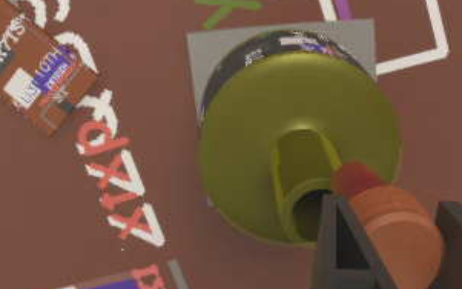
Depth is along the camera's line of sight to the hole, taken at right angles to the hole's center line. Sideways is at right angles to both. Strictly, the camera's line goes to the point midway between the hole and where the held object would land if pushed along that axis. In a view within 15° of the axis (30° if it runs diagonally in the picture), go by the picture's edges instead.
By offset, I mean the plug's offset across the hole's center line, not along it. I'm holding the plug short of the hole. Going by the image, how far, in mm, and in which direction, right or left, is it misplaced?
9 mm, right

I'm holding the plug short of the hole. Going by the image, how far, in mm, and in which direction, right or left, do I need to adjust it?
9 mm, left

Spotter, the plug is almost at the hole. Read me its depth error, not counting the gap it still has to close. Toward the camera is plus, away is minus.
+6 mm

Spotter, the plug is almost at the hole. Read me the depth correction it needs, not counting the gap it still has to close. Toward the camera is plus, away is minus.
-6 mm

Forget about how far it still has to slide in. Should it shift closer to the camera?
No

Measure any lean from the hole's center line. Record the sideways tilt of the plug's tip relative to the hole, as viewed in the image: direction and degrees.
Left, 3°

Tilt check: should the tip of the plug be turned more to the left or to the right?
right
